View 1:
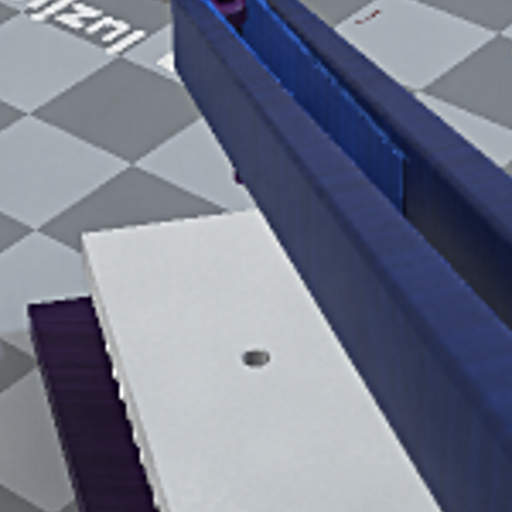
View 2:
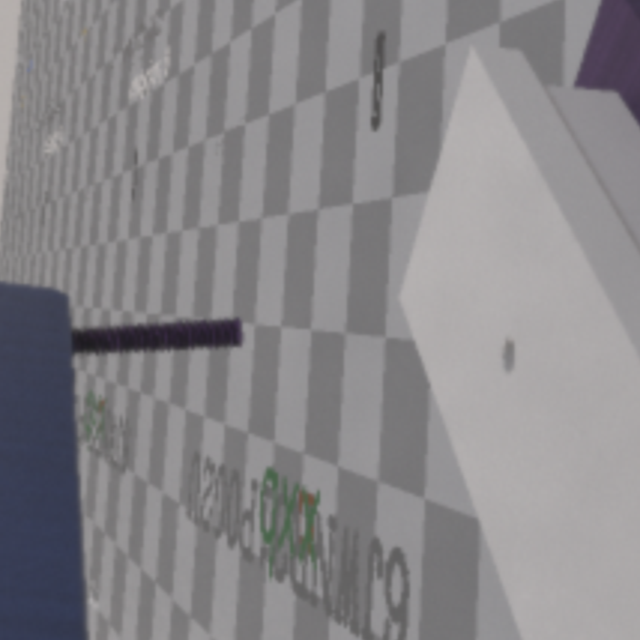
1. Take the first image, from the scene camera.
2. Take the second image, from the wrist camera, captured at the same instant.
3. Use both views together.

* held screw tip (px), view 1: (246, 178)
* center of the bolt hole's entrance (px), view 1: (255, 357)
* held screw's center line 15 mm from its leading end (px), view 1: (233, 74)
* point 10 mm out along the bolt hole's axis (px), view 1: (257, 293)
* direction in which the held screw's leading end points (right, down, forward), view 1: [0.17, 0.70, 0.69]
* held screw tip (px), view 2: (240, 332)
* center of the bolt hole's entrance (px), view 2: (507, 355)
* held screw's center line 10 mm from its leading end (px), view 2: (135, 338)
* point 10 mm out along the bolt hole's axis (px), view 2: (407, 347)
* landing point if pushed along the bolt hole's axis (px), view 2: (499, 352)
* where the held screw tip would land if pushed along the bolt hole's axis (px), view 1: (243, 349)
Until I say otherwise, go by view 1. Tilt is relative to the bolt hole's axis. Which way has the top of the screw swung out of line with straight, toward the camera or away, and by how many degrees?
Toward the camera, 4°
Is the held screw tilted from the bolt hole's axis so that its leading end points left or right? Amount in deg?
6° right
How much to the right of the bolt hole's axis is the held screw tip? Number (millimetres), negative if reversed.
-2
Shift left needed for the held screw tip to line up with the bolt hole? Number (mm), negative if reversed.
-2
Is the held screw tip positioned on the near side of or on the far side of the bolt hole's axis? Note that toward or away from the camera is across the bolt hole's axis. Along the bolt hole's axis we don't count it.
far side
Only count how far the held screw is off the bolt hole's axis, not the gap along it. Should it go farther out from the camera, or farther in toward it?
Farther in toward the camera, 1 mm.
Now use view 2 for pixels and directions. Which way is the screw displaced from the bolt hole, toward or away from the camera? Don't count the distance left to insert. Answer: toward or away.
away
